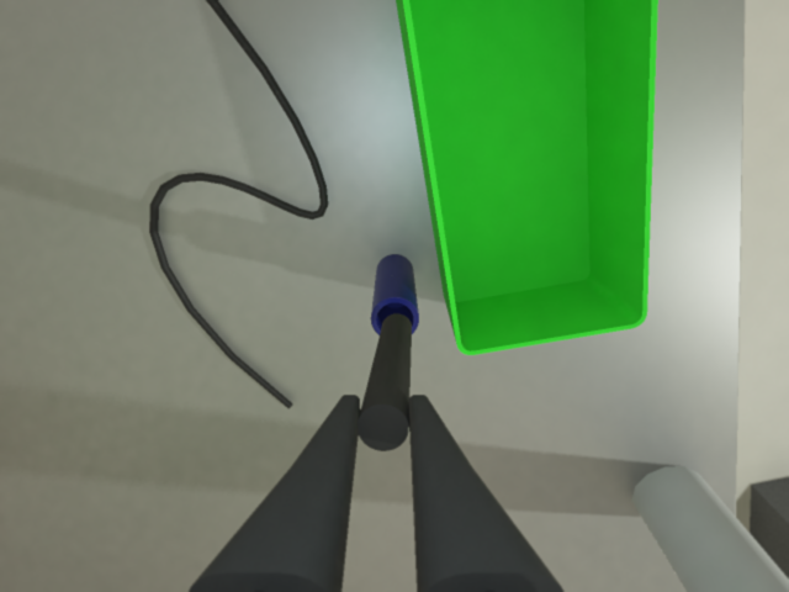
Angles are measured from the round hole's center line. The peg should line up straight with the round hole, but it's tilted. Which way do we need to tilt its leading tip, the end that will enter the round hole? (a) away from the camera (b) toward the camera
b
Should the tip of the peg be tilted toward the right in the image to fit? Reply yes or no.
no
